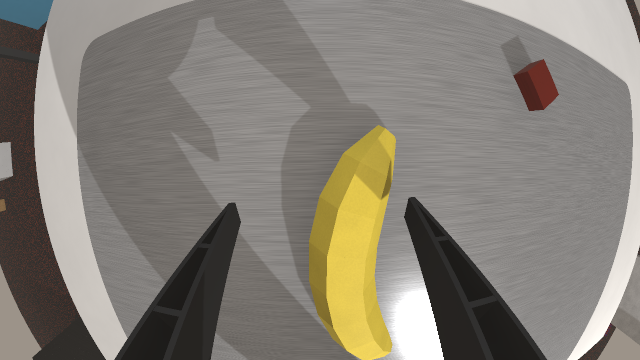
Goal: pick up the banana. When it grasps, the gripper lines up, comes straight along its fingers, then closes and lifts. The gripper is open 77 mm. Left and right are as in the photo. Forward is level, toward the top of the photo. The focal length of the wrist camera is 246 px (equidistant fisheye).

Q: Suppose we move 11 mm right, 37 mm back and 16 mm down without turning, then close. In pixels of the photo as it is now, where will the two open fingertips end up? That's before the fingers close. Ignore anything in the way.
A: [272, 268] and [408, 262]

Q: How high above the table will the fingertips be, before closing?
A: 9 mm

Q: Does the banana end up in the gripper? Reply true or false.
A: true
